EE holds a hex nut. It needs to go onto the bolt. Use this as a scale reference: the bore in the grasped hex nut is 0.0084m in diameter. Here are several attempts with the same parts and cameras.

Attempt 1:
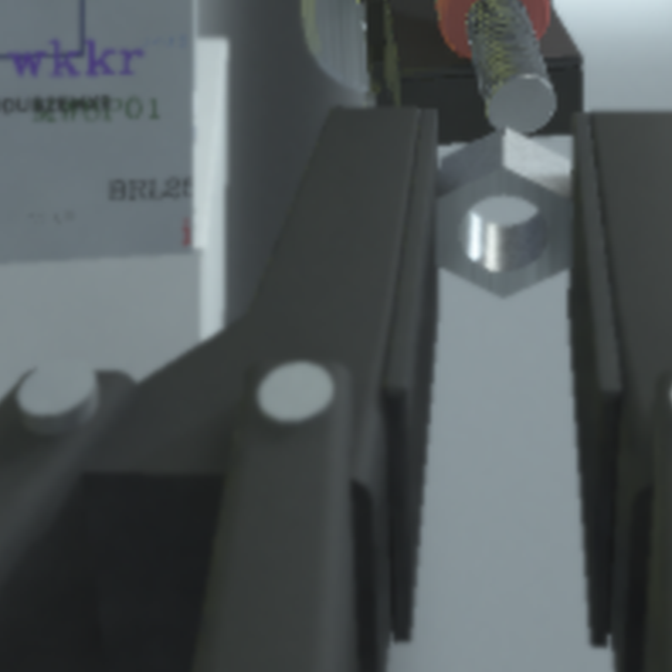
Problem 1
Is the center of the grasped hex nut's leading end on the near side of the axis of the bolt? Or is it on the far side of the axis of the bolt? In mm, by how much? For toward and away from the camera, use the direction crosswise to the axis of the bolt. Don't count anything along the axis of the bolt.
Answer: far side, 0.5 mm
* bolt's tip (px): (521, 107)
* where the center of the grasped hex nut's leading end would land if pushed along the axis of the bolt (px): (487, 120)

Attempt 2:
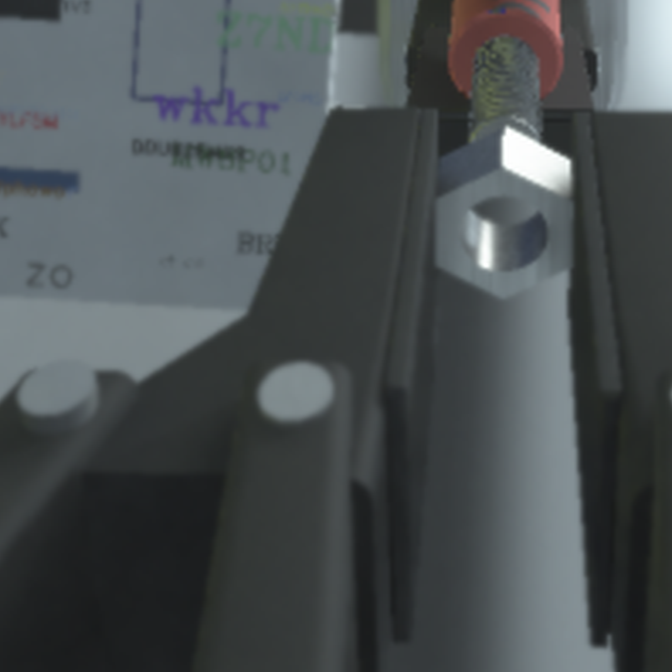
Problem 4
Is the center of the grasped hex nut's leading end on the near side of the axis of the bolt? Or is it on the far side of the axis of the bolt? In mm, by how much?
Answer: 0.0 mm
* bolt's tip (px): (504, 150)
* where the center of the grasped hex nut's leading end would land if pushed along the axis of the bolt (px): (504, 150)

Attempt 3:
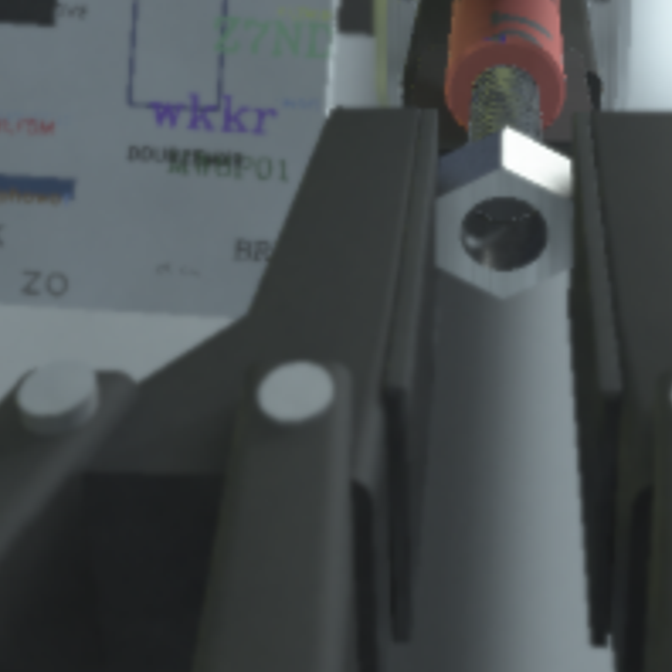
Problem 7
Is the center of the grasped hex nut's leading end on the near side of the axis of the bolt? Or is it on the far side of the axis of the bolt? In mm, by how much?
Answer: near side, 0.1 mm
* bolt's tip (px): (504, 189)
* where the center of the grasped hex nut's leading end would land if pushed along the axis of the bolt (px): (504, 188)

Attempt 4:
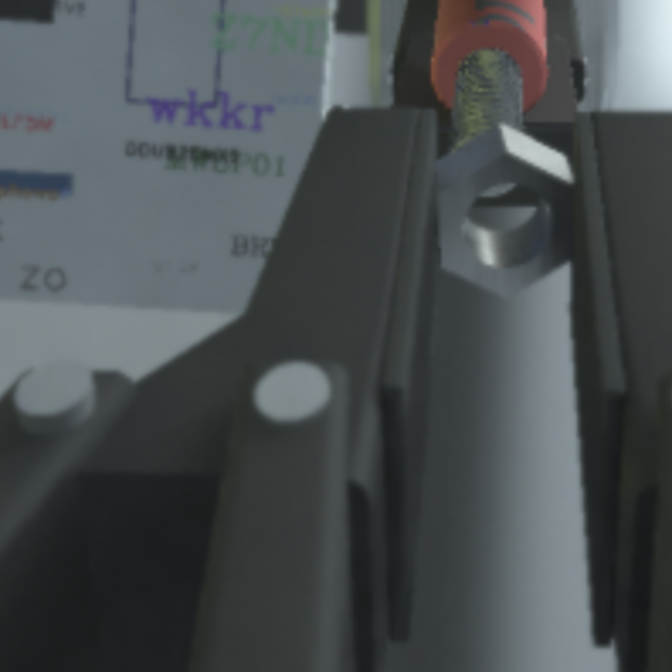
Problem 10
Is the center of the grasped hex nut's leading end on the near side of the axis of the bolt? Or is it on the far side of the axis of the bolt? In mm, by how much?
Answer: 0.0 mm
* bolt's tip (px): (485, 166)
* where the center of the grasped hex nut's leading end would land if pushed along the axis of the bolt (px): (500, 167)

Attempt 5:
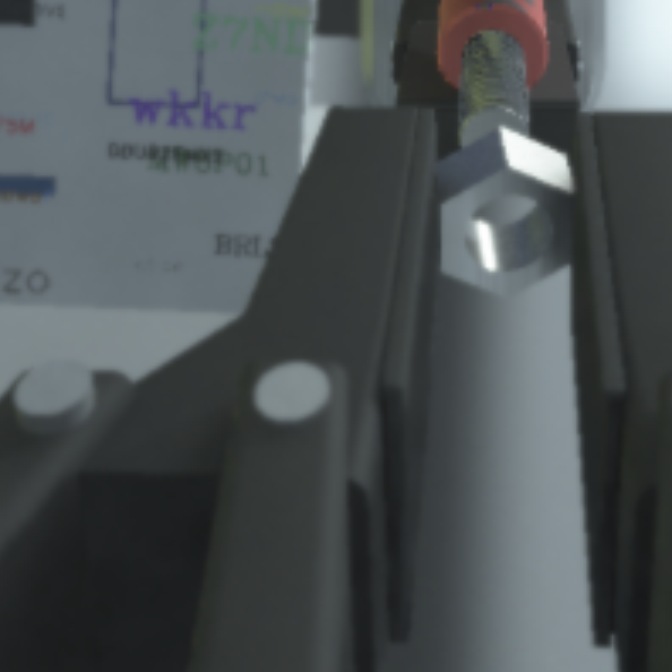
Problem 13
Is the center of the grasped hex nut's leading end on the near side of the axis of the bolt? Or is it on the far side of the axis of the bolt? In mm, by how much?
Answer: near side, 1.5 mm
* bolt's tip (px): (494, 139)
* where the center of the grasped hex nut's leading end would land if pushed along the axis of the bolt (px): (497, 127)

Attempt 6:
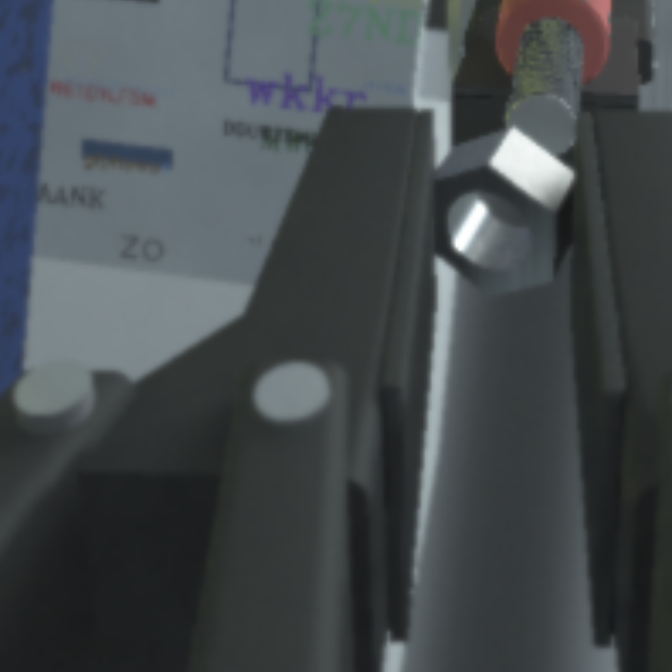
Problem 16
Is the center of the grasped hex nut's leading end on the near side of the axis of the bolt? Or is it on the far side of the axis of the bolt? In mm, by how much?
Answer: far side, 1.9 mm
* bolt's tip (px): (540, 128)
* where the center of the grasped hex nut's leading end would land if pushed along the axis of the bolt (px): (520, 140)

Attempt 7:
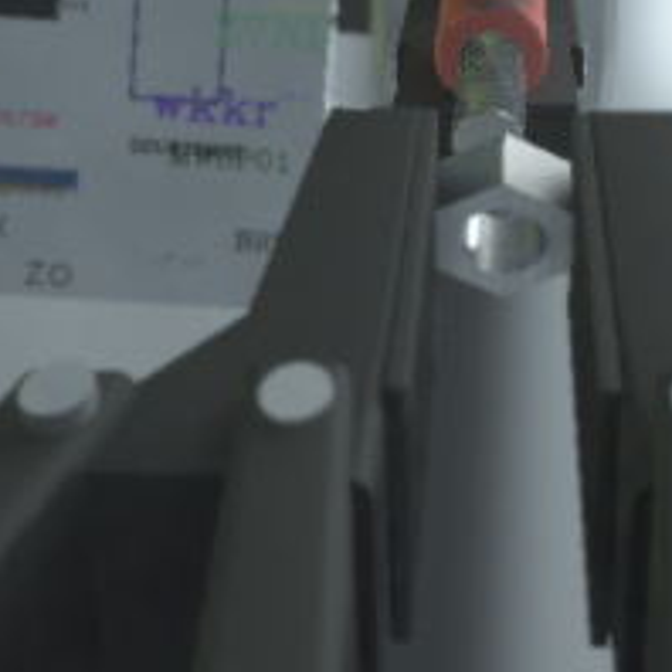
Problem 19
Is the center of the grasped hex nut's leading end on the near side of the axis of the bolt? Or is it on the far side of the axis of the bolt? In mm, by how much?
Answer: near side, 1.2 mm
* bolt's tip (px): (488, 143)
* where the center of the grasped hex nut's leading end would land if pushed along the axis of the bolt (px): (504, 134)

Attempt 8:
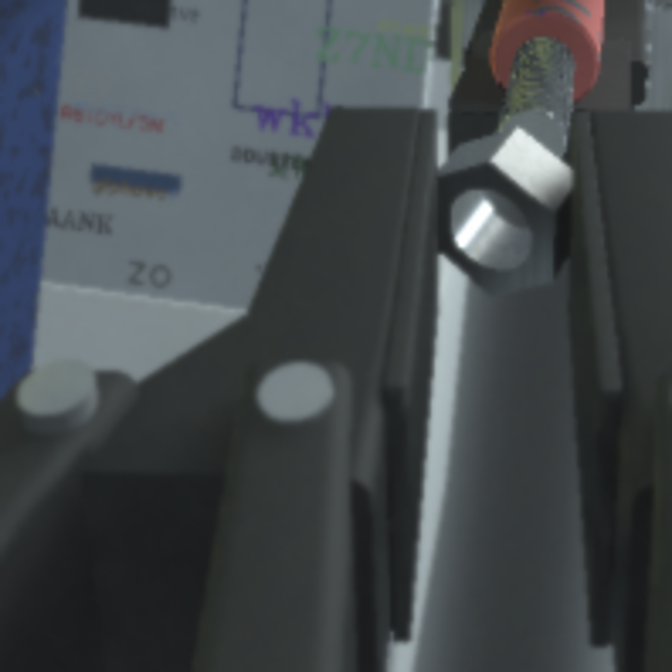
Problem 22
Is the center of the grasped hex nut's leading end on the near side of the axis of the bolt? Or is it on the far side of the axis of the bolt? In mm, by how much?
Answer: near side, 2.3 mm
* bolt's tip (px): (531, 141)
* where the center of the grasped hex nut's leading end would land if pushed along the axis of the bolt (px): (530, 122)
